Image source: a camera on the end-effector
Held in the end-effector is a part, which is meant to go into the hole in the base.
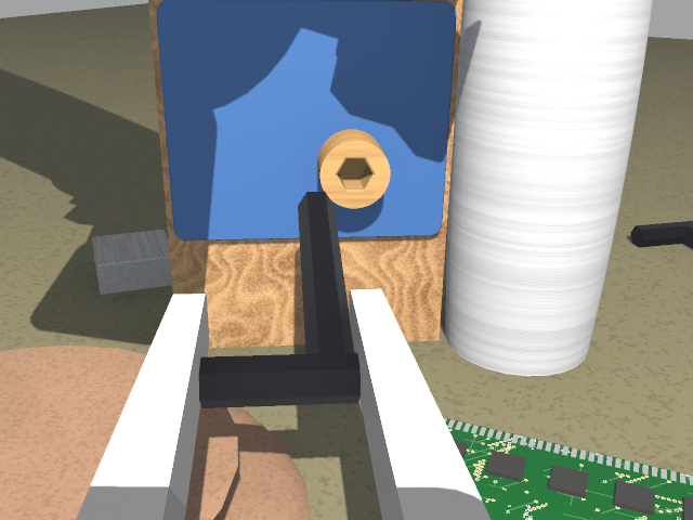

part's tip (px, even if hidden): (315, 204)
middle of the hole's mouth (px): (355, 175)
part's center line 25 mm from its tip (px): (320, 257)
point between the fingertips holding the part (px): (279, 314)
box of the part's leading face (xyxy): [301, 192, 330, 216]
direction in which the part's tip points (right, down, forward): [-0.08, -0.53, 0.84]
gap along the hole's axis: 7.8 mm
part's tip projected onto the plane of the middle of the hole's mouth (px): (314, 194)
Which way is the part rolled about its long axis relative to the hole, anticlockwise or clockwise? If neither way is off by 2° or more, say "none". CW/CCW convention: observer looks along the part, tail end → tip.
none
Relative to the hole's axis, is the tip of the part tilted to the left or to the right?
right
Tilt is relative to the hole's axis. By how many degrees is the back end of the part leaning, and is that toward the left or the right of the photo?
3°, toward the left.
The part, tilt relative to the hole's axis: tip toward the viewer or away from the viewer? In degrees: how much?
8° toward
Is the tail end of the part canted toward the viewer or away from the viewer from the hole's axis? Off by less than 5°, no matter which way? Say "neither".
away
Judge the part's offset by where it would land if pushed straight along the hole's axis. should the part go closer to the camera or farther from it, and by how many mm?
closer to the camera, 2.4 mm
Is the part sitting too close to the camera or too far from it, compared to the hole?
Too far
